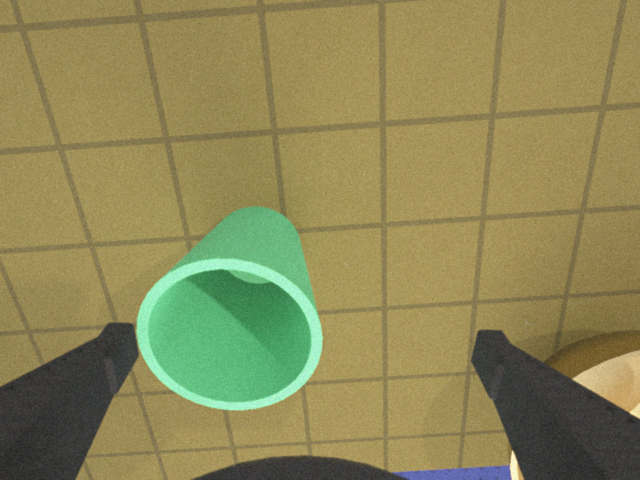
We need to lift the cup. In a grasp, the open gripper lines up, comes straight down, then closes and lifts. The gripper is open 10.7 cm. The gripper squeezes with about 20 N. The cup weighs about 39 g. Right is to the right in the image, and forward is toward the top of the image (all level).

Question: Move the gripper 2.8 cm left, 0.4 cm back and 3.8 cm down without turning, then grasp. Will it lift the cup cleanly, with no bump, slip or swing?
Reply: Yes.

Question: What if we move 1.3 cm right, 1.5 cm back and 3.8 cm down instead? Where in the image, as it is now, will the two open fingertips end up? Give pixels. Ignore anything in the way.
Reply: (209, 311) and (466, 316)

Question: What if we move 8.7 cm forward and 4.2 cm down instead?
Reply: (140, 39) and (468, 51)

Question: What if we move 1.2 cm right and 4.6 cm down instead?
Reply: (207, 270) and (462, 275)

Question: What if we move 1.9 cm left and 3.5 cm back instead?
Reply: (99, 423) and (404, 427)
